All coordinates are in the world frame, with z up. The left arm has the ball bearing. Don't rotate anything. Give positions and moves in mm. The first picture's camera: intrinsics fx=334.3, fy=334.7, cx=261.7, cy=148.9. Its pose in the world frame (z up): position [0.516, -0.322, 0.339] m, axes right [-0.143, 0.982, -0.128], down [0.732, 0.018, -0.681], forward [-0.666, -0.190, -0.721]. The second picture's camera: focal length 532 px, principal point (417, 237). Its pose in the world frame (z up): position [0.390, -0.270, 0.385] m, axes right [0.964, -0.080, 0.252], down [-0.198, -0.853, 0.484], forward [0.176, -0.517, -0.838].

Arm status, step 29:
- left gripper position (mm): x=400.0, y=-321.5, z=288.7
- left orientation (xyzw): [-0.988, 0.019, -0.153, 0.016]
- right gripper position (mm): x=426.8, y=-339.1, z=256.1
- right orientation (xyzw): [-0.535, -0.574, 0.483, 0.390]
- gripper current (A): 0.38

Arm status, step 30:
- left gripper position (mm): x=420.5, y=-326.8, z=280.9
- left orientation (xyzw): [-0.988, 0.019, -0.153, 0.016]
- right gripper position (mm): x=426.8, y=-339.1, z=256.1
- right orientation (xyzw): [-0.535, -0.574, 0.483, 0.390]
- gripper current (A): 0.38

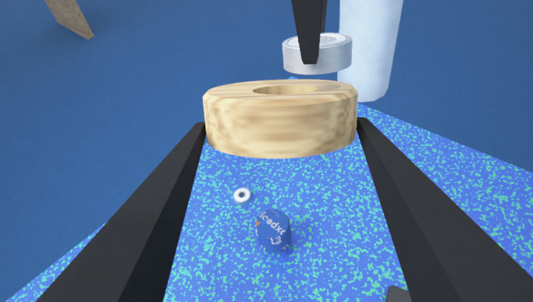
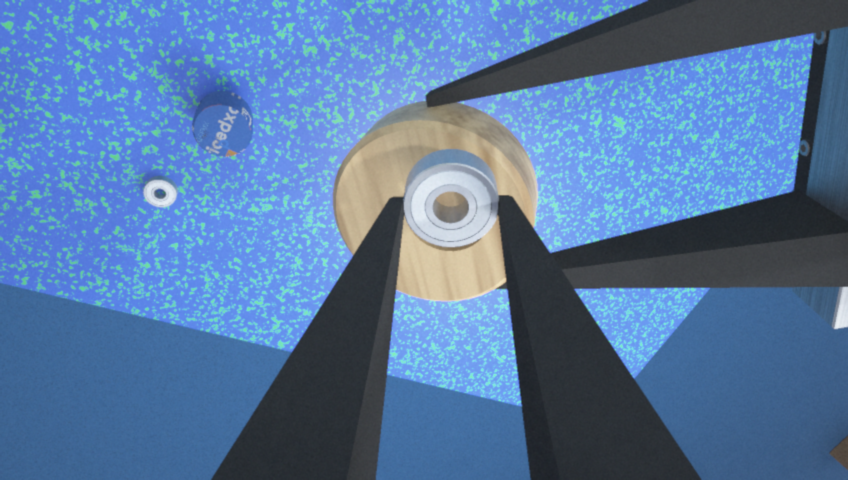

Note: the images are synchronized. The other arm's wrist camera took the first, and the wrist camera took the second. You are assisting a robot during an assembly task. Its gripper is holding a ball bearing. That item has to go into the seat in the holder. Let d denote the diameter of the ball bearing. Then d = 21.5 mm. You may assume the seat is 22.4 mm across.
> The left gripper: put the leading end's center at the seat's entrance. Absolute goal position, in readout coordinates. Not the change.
x=421.5, y=-337.9, z=271.9
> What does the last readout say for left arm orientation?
[-0.988, 0.019, -0.153, 0.016]
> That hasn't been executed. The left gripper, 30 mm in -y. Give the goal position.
x=420.5, y=-356.8, z=280.9
